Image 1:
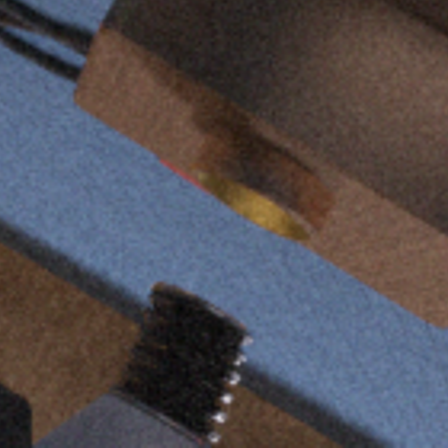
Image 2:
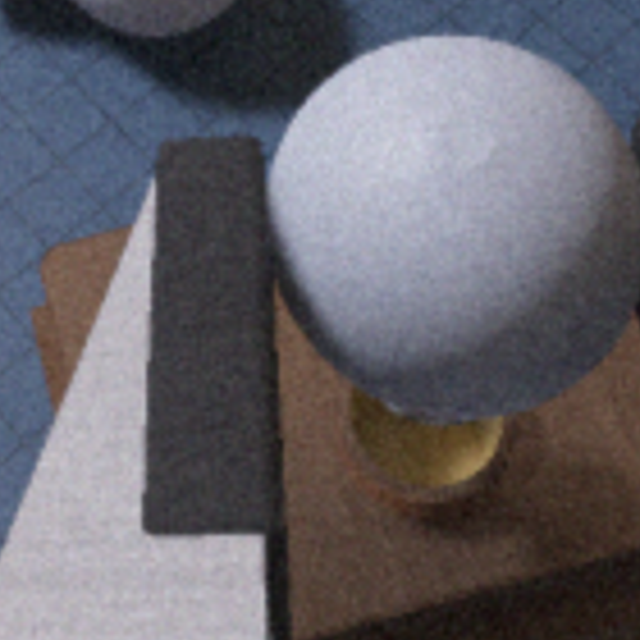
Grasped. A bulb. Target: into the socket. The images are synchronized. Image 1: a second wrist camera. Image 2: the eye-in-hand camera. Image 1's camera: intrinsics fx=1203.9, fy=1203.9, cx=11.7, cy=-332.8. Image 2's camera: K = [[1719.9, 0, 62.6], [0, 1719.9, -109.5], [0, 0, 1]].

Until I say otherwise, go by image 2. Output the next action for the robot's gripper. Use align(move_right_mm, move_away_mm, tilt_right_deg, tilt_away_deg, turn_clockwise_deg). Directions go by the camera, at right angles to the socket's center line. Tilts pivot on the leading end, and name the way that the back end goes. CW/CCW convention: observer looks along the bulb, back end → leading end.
align(-0.2, -0.3, 2, 2, 0)
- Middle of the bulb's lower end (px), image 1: [203, 308]
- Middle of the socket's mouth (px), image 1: [252, 206]
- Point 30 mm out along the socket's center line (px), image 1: [146, 443]
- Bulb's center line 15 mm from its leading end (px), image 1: [154, 434]
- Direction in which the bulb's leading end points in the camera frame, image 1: [0.47, -0.74, 0.48]
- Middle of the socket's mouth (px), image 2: [424, 410]
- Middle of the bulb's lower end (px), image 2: [437, 358]
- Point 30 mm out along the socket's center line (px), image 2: [448, 292]
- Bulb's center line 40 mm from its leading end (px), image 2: [458, 180]
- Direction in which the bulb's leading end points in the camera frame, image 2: [0.14, 0.57, 0.81]
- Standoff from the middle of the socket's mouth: 13.7 mm
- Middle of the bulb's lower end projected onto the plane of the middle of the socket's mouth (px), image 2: [427, 408]
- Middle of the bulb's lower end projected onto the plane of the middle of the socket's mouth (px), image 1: [249, 205]
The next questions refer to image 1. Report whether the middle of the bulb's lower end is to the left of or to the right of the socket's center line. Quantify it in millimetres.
Left, 0.4 mm
